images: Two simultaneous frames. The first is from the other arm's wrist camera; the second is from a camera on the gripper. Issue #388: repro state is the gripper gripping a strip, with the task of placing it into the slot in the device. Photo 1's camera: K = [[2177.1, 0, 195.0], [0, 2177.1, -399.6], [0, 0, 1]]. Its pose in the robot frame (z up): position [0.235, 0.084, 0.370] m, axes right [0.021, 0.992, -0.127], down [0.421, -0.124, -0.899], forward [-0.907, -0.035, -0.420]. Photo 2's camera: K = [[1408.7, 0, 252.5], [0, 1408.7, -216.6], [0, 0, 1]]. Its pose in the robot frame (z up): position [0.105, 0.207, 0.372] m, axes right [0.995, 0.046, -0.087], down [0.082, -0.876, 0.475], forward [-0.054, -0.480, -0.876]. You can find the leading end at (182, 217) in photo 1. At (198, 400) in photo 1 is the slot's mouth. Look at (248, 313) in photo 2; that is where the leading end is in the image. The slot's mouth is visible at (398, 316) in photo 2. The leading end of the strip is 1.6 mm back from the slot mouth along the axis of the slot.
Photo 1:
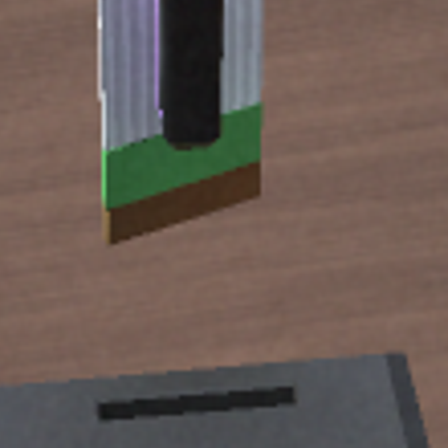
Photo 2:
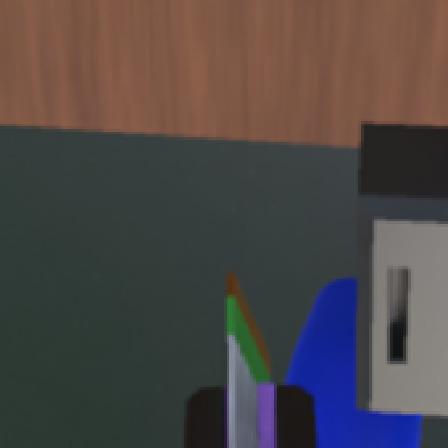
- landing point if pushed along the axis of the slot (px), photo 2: (249, 304)
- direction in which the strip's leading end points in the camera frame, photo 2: [-0.02, -0.37, 0.93]
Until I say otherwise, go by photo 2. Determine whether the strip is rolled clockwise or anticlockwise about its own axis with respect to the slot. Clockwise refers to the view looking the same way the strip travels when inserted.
anticlockwise
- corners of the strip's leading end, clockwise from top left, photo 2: (226, 273), (233, 271), (269, 352), (262, 354)
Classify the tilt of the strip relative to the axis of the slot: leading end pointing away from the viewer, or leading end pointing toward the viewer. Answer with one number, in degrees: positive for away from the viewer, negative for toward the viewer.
1.0
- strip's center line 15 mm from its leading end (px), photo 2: (250, 411)
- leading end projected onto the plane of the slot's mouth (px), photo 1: (183, 233)
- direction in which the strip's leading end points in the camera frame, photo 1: [0.00, 0.86, 0.51]
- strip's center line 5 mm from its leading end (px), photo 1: (182, 171)
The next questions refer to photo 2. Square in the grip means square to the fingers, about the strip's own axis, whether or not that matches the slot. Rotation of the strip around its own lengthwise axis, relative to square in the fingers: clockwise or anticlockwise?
anticlockwise
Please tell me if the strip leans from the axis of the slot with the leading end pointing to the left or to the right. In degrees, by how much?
left, 6.9 degrees
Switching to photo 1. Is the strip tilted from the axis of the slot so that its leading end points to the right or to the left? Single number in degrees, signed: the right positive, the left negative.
-1.0
